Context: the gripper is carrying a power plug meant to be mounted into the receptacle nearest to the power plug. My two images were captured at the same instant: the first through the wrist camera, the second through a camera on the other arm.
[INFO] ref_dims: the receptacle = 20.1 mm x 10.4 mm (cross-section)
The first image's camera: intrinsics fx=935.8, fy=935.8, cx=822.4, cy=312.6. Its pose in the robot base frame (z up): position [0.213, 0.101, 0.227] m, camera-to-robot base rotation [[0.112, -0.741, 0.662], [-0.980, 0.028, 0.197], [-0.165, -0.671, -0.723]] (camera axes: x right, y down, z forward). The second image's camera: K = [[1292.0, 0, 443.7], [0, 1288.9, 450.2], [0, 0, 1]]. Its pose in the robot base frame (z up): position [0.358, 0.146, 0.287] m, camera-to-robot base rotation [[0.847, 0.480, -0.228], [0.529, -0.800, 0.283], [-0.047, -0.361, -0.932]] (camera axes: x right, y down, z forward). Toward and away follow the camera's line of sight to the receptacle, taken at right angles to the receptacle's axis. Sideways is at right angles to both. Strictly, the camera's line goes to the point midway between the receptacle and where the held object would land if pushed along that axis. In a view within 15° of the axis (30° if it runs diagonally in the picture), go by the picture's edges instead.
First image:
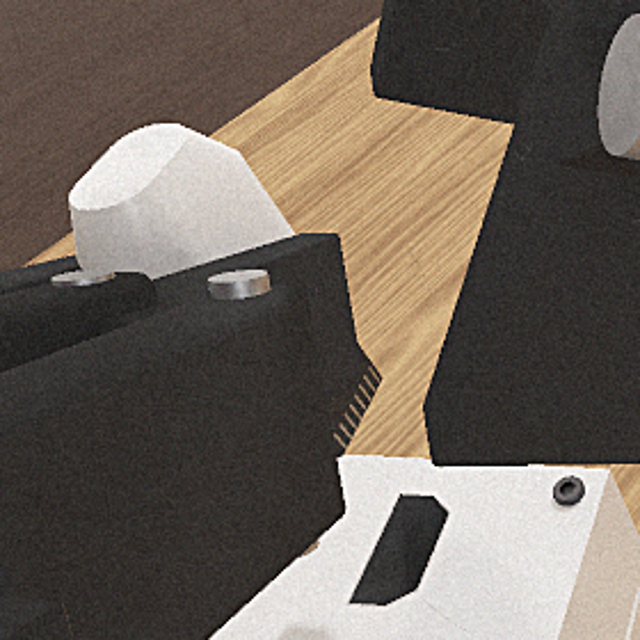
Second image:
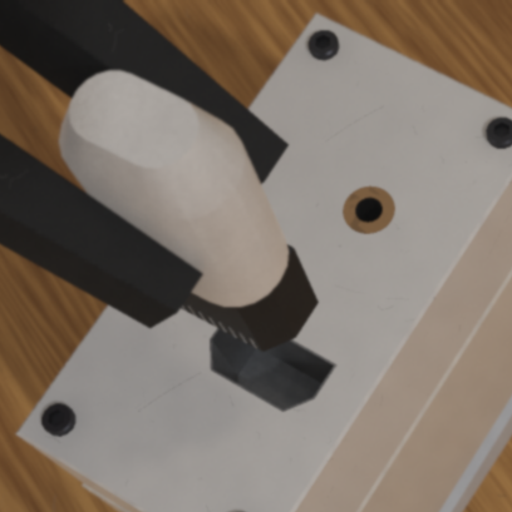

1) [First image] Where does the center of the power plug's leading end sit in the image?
[333, 415]

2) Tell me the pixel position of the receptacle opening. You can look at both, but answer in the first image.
[404, 548]

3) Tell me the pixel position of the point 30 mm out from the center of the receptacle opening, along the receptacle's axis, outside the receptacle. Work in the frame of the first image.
[319, 447]

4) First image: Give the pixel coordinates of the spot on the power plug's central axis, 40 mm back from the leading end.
[167, 209]

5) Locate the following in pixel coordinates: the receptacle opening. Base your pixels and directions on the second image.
[265, 363]

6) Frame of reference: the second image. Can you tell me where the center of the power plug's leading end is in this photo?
[241, 301]

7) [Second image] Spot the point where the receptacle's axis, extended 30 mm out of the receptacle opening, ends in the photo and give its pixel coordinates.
[216, 287]

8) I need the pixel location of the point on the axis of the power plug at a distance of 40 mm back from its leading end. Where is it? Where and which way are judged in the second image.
[152, 151]

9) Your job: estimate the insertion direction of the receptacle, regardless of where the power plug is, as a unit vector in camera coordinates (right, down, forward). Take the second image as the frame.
[0.09, 0.29, 0.95]

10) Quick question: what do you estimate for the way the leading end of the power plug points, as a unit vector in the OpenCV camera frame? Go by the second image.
[0.09, 0.30, 0.95]

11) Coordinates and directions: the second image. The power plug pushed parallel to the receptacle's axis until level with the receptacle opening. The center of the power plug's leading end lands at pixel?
[288, 378]

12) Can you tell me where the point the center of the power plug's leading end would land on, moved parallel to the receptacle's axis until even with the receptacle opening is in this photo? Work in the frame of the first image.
[417, 523]

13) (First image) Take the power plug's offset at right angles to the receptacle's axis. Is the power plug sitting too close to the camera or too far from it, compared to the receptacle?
Too far

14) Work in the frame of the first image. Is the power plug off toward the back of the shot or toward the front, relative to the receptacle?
Toward the back

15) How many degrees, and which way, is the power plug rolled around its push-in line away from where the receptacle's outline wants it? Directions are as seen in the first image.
1.5° counterclockwise.

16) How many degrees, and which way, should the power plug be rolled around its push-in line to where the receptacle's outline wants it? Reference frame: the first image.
1.5° clockwise.

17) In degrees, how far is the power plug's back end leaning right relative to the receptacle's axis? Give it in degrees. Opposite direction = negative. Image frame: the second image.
0.2
